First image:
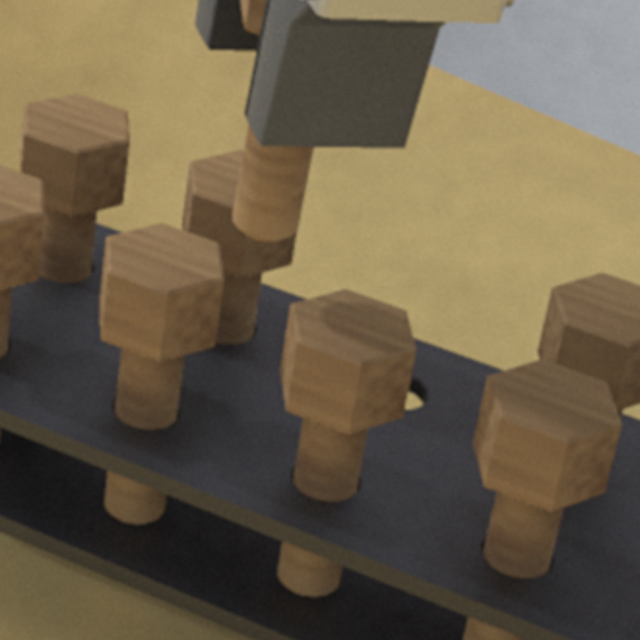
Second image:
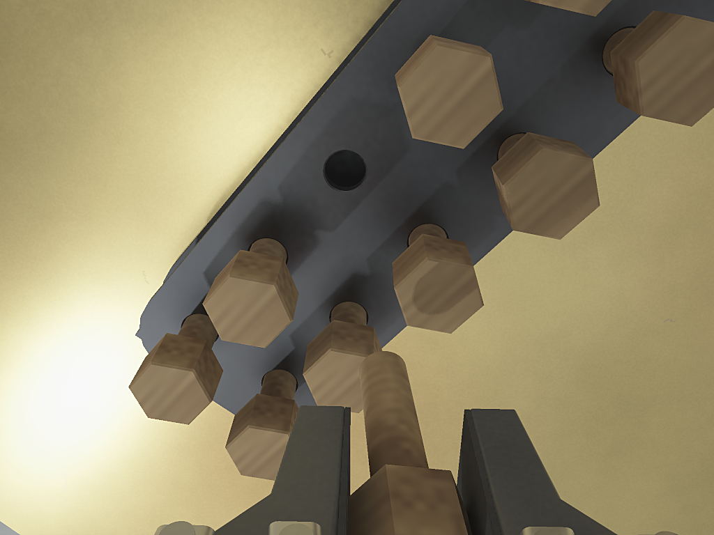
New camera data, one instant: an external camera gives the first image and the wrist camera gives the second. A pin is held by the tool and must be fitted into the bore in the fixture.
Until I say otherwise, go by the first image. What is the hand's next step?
Swing the pin's back end 2 degrees left and 4 degrees to the far side, pivoting on its tip. Move the pin 26 mm right and 22 mm to the far side. Then guide it straight in.
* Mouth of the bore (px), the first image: (396, 389)
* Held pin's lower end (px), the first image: (264, 226)
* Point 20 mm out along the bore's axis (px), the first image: (414, 293)
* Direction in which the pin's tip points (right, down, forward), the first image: [-0.11, 0.80, 0.59]
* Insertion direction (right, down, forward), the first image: [-0.09, 0.85, 0.53]
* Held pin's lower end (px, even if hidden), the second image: (382, 367)
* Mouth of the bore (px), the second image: (345, 171)
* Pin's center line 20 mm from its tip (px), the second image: (392, 428)
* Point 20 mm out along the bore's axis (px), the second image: (341, 198)
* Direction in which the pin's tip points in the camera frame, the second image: [-0.06, -0.46, 0.89]
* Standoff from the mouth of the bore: 41 mm
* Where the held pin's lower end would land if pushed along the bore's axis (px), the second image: (379, 280)
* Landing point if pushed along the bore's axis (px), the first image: (233, 435)
